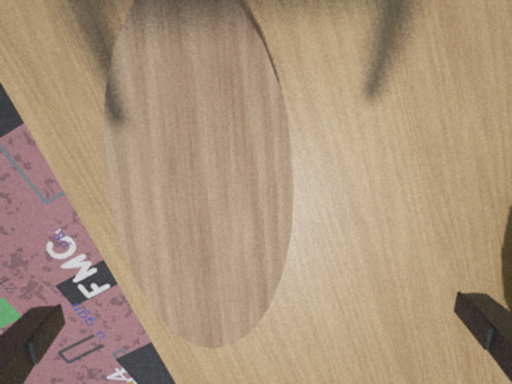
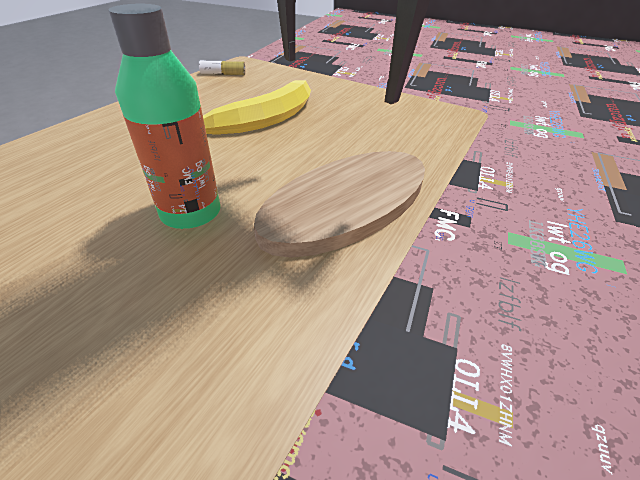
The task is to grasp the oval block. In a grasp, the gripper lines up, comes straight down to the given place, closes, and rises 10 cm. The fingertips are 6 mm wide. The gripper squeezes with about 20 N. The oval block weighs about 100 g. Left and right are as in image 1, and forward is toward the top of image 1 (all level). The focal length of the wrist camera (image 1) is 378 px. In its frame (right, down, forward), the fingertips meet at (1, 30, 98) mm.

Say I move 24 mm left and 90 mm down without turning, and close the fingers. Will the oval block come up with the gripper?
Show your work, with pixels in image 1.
Open fingertips: (97, 192) and (308, 186)
Their height above the table: 8 mm
Way in: clear.
The fingers overlap it by 7 mm from their tips.
Width at the pads: 85 mm
Once gripped, the pads press on it head-on.
Weight: about 100 g
Center of mass: (203, 188), 2 mm horizontally from the middle of where it's gripped
The pads can hold that.
Answer: Yes

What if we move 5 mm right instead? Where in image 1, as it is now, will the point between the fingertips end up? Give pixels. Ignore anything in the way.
(280, 306)

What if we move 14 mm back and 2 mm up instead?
(260, 354)

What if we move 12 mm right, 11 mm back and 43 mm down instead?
(288, 258)

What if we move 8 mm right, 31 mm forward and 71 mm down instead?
(273, 133)

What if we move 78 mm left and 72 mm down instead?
(75, 204)

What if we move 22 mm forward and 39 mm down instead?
(257, 178)

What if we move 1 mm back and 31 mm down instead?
(257, 251)
